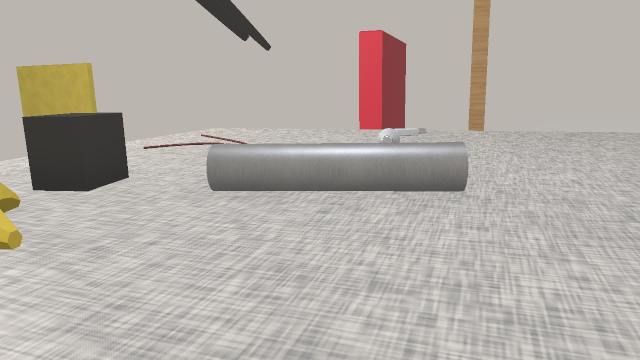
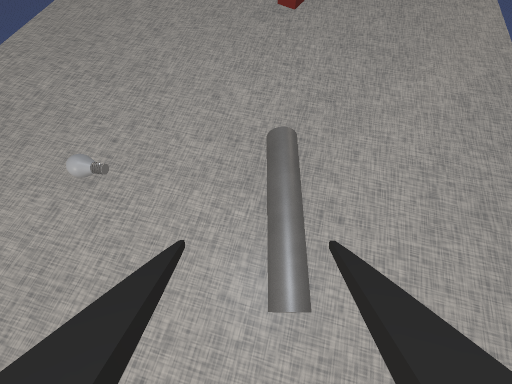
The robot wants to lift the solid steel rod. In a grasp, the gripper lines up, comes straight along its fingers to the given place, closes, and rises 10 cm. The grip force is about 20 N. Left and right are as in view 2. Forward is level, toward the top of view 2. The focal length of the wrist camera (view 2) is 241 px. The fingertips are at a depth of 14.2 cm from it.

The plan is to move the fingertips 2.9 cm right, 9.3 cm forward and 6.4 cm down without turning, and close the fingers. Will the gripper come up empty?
Yes
